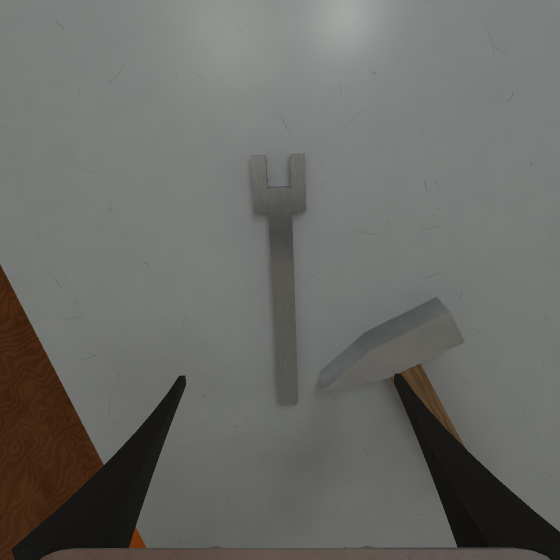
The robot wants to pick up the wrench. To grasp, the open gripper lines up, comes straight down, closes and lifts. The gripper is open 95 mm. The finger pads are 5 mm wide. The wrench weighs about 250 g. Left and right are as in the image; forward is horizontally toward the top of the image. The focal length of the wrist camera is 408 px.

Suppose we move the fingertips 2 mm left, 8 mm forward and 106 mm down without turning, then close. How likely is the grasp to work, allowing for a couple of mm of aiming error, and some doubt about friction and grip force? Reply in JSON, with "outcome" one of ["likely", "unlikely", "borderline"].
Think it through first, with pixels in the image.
Open fingertips: (217, 284) and (354, 282)
Their height above the table: 13 mm
Way in: clear.
Between the pads: nothing. They close 4 mm short of it.
Answer: {"outcome": "unlikely"}

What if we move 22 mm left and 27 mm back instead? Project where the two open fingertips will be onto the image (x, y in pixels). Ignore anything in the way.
(145, 428) and (343, 427)

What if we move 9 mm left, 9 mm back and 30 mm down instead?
(184, 361) and (361, 359)

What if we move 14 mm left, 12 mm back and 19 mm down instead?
(169, 379) and (355, 377)
